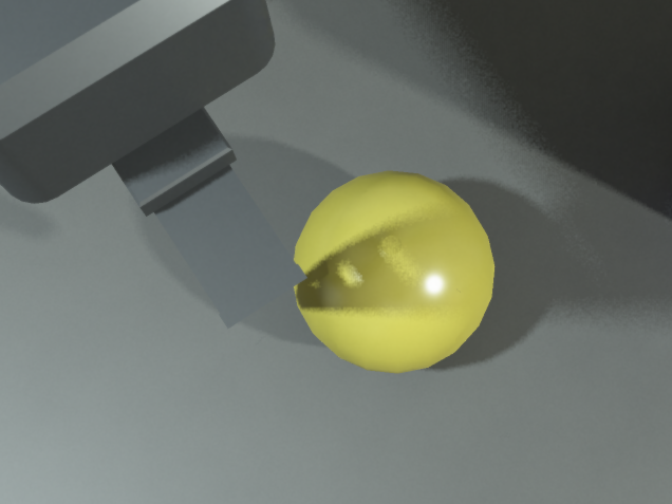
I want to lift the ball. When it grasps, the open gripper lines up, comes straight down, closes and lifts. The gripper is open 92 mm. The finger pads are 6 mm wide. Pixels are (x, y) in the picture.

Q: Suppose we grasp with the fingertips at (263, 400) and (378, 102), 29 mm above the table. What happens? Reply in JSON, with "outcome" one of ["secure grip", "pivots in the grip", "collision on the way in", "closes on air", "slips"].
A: {"outcome": "slips"}
